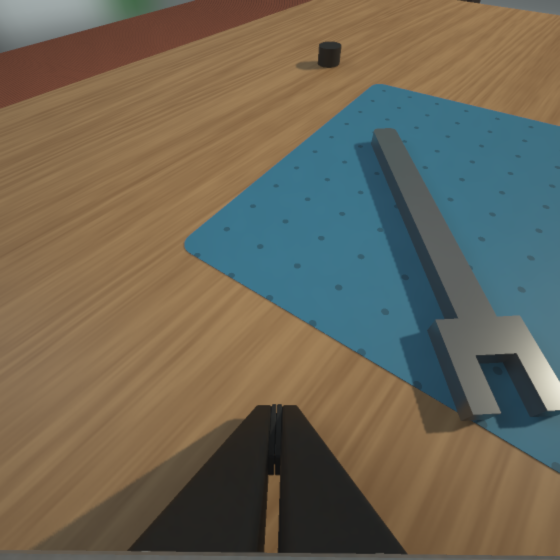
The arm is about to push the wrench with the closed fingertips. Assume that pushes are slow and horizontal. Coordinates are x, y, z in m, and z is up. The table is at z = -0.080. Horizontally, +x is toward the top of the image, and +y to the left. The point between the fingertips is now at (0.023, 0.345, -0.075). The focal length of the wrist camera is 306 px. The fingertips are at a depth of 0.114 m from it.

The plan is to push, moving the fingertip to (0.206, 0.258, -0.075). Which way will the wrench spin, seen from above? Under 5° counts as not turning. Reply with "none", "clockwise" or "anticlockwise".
clockwise

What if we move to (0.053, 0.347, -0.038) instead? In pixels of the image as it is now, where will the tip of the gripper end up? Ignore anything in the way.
(271, 289)

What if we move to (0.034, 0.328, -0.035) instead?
(333, 337)

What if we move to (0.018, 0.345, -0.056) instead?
(275, 414)
